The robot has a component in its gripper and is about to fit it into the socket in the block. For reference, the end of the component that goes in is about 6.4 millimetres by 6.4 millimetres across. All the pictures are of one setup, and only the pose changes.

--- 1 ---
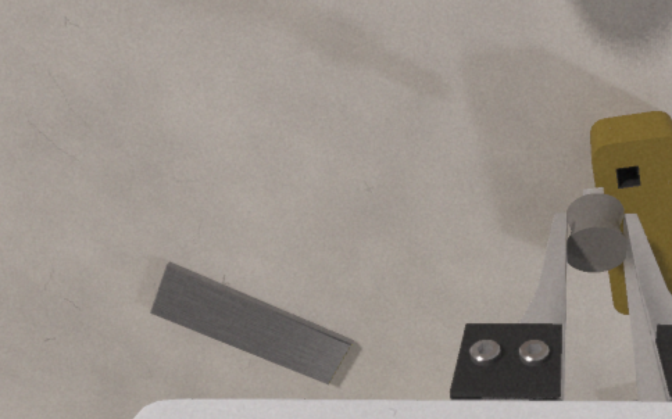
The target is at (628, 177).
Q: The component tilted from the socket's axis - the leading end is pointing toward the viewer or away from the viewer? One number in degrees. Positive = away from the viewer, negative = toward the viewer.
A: 5
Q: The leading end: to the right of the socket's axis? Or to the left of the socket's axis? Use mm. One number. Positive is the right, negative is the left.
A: -11.5
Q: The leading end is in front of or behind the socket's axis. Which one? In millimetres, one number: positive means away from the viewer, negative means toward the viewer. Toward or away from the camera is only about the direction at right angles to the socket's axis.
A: 3.3
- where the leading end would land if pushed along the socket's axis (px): (594, 190)
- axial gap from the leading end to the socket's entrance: 4.3 mm

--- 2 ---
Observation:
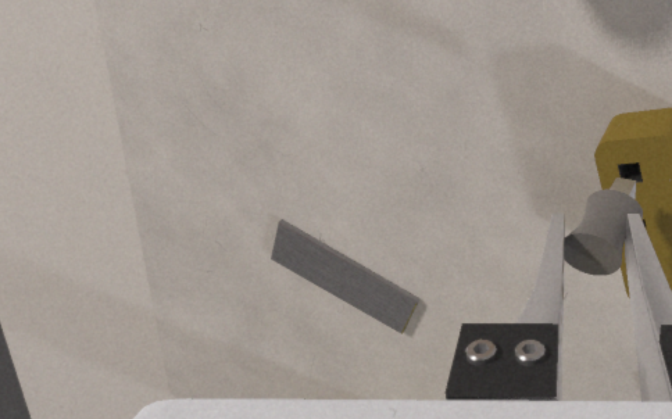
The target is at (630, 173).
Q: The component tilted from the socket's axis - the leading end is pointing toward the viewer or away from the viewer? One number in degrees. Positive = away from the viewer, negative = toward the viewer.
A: -2
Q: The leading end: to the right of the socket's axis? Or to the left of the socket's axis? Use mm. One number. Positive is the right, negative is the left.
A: 0.4
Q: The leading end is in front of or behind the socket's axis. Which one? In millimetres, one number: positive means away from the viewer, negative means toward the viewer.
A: -1.7
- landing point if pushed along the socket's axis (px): (632, 169)
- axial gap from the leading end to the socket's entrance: 12.0 mm

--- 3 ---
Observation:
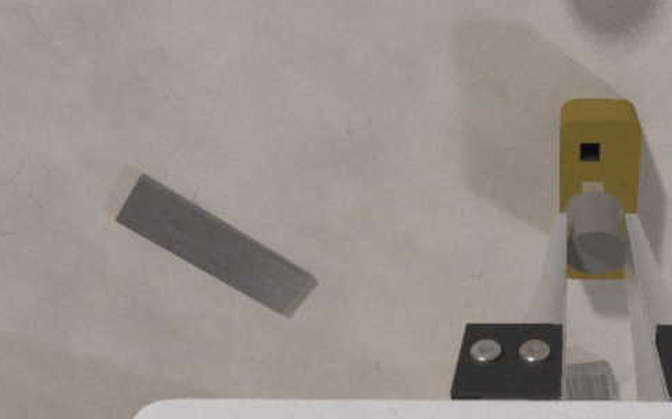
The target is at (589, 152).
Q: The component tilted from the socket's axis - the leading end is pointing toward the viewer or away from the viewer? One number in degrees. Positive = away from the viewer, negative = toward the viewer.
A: 0
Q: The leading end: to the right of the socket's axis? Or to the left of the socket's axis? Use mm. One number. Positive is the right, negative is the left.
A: 0.0
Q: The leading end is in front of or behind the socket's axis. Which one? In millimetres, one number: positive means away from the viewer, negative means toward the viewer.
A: 0.0
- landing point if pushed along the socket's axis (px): (589, 152)
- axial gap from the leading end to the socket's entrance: 29.9 mm

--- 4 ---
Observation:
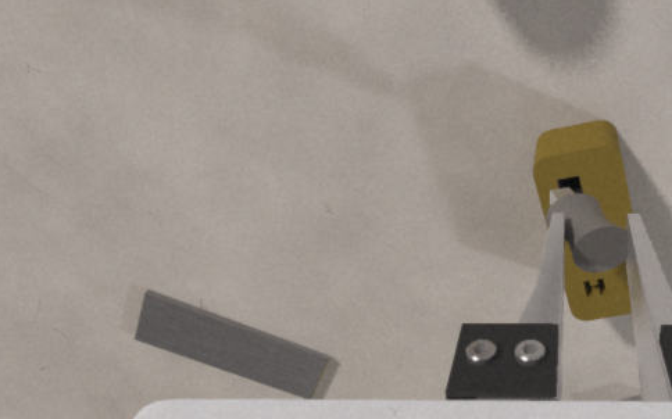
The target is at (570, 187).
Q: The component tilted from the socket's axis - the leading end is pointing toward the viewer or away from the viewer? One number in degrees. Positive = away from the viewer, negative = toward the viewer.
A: 5
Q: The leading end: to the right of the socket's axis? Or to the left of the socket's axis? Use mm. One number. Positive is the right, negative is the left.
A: -3.5
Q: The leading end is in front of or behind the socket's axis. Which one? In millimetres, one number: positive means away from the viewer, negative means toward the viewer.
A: -0.4
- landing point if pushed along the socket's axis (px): (559, 186)
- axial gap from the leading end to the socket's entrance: 8.0 mm

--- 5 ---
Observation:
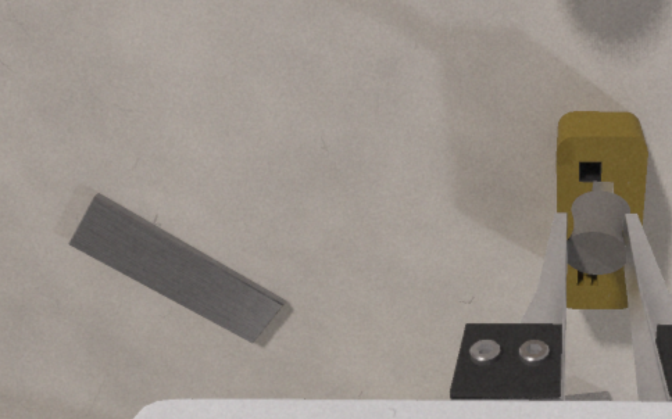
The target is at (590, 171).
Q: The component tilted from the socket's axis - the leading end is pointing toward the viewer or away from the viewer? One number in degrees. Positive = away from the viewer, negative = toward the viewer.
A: 0
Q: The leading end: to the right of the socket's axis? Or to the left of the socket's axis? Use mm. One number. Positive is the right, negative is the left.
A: 3.7
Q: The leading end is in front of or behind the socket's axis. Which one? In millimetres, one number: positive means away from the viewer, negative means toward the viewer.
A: 3.5
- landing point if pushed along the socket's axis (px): (602, 180)
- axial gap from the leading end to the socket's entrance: 7.0 mm
